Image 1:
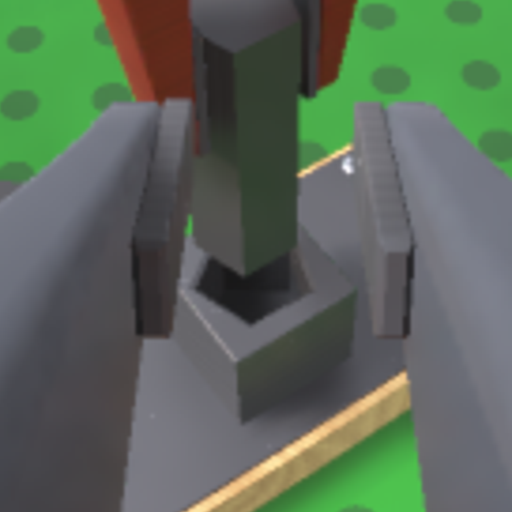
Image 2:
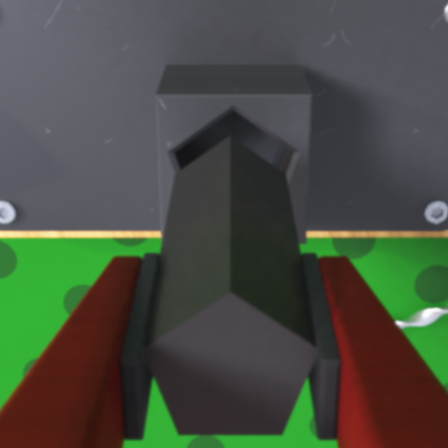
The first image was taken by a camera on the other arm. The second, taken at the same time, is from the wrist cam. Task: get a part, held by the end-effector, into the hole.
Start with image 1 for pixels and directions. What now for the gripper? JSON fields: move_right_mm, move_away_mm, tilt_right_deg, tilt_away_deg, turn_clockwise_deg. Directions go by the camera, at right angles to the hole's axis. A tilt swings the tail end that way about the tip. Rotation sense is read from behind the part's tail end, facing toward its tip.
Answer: {"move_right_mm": 1.1, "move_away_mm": -0.4, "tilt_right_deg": 0, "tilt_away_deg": 0, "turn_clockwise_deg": 0}
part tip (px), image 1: (246, 231)
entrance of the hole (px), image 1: (253, 271)
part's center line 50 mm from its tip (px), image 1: (238, 47)
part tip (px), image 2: (230, 191)
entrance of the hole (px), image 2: (233, 172)
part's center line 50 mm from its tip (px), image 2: (230, 332)
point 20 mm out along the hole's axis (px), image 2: (234, 210)
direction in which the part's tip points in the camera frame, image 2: [0.00, -0.40, 0.92]
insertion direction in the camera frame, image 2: [0.00, -0.40, 0.92]
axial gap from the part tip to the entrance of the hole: 13.1 mm
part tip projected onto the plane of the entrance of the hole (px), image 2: (230, 168)
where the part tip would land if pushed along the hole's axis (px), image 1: (247, 269)
